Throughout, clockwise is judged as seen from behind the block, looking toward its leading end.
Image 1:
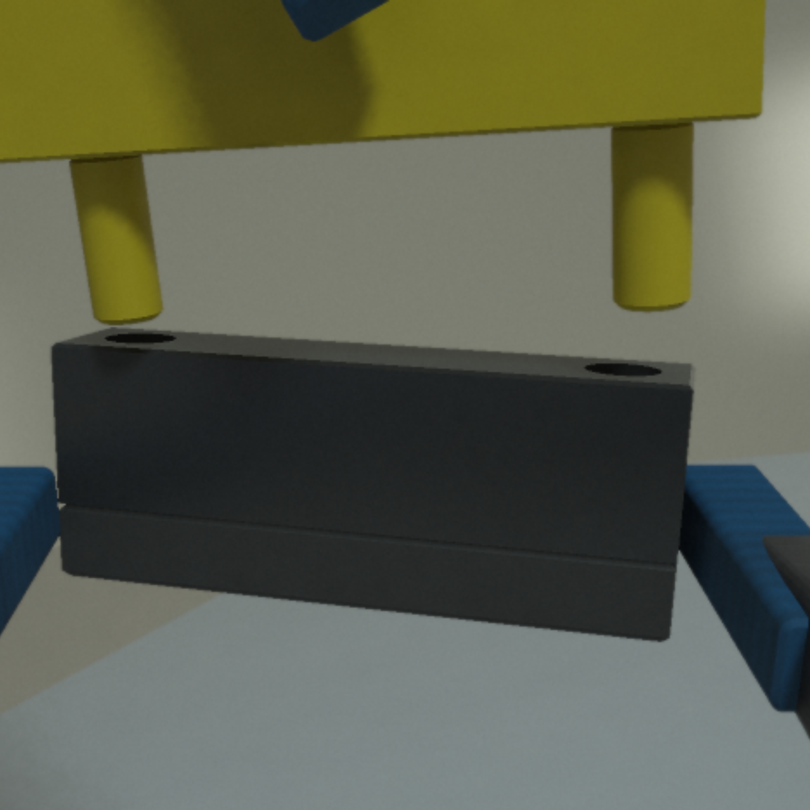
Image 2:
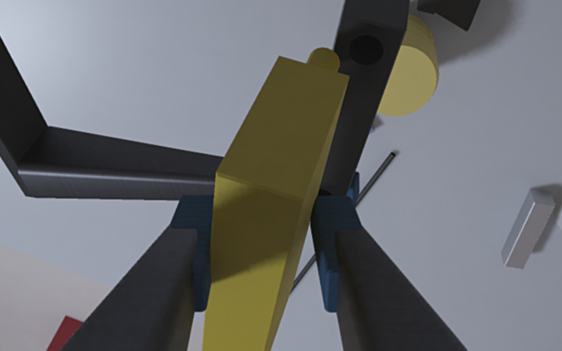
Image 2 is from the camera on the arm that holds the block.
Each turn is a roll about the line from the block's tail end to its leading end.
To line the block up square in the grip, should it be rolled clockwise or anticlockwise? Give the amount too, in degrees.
Anticlockwise, 7°

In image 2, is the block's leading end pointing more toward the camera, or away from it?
Away
